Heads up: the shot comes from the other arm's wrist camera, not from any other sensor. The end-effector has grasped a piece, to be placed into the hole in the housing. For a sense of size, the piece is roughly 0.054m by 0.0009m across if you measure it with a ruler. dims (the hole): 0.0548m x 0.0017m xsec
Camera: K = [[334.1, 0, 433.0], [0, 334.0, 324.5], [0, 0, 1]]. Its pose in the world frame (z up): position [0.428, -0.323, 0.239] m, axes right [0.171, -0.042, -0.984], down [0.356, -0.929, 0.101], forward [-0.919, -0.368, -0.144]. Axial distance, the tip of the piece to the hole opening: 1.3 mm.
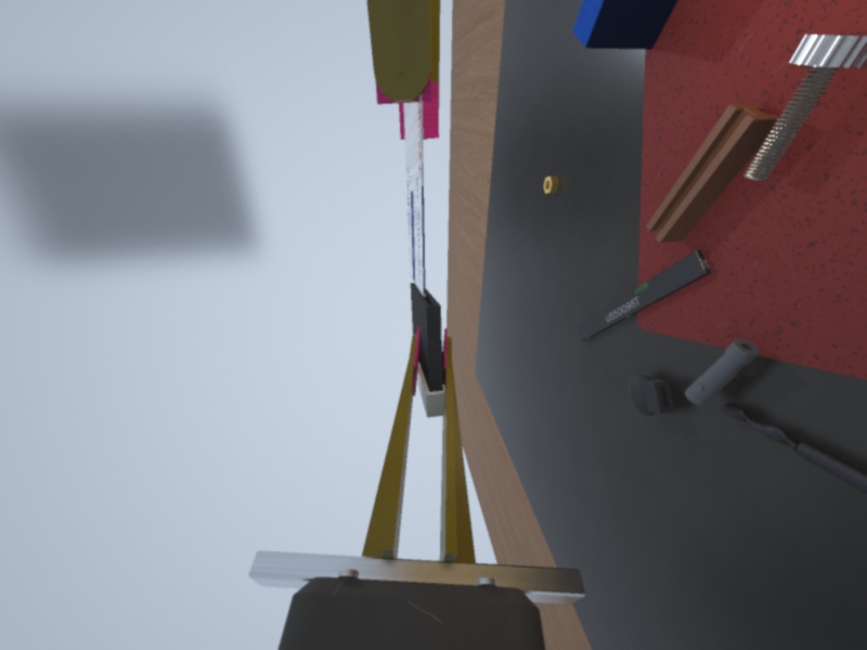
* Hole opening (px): (422, 292)
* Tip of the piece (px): (416, 284)
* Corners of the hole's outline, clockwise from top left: (414, 283), (417, 283), (434, 304), (430, 304)
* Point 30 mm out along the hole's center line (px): (420, 223)
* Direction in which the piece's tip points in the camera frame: [0.01, 0.95, 0.32]
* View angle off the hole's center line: 79°
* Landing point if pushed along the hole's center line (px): (416, 286)
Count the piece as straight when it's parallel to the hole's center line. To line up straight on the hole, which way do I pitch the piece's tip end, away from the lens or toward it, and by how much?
Toward the lens, 2°
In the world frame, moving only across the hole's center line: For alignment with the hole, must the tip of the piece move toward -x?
No
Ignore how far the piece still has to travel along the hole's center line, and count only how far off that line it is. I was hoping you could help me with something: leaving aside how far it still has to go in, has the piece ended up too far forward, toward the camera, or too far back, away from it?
back
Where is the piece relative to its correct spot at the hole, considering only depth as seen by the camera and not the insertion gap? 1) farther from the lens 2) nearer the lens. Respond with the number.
1
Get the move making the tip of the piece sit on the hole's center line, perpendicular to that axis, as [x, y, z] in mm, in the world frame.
[15.9, 1.4, -1.2]
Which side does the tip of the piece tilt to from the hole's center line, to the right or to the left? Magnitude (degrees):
1° left
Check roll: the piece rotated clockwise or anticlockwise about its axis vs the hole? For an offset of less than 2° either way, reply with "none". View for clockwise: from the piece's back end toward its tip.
none
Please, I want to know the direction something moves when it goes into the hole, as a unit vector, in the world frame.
[0.09, -1.00, 0.03]
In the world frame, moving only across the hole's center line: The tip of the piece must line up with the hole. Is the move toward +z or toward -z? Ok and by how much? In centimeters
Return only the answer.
0.12 cm -z
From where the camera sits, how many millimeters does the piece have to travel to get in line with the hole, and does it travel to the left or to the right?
3.1 mm, to the right
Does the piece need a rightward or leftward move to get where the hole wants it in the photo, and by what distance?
Rightward, 3.1 mm
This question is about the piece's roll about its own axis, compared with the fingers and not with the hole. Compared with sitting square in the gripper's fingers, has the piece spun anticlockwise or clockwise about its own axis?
Anticlockwise
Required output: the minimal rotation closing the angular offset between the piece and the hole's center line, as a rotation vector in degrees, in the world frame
[1, 0, 2]
